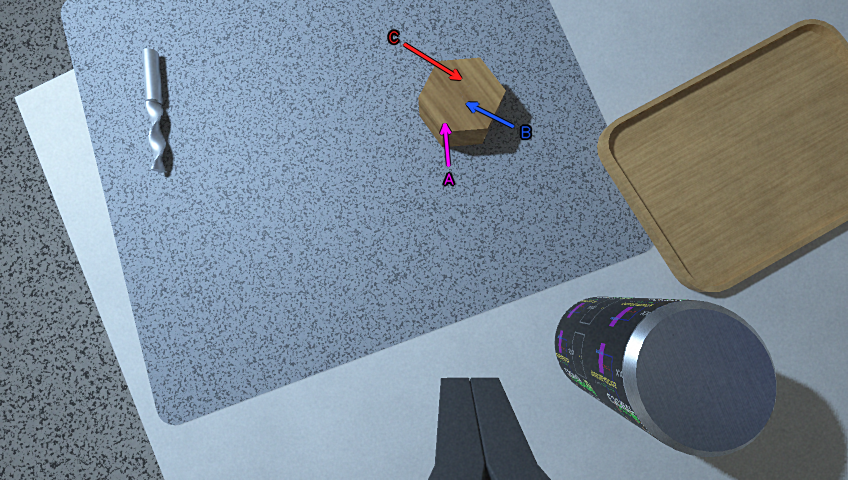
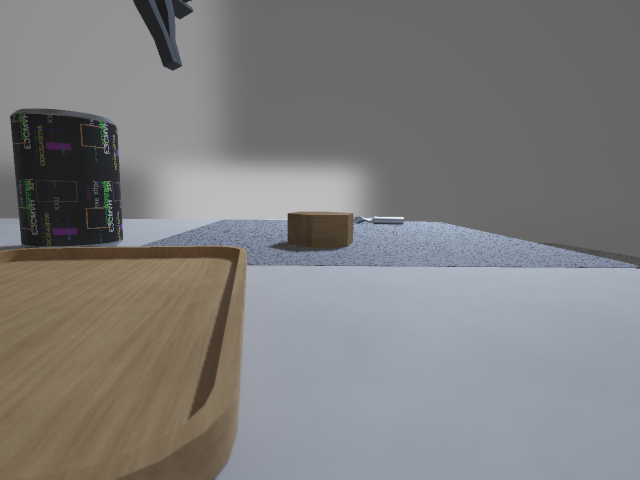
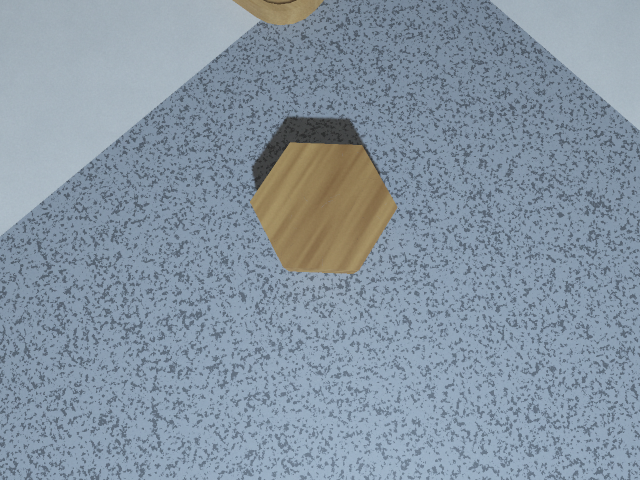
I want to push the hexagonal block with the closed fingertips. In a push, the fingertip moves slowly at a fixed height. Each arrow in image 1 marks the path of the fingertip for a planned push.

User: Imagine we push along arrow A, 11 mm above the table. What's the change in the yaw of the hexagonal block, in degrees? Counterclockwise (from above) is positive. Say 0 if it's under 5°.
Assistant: -11
